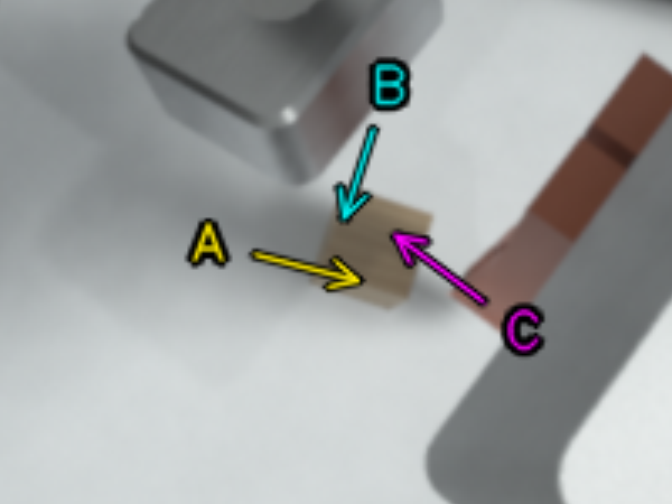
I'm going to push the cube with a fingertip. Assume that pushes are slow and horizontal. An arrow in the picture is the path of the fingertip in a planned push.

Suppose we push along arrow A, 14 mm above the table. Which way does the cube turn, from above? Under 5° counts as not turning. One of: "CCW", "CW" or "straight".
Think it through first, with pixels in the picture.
The push goes from [255, 254] to [357, 280].
In the picture, it goes mostly right.
The center of mass is at [369, 250].
The push's line passes below the center of mass.
Pushing right, below the center of mass, turns it counterclockwise.
Answer: CCW
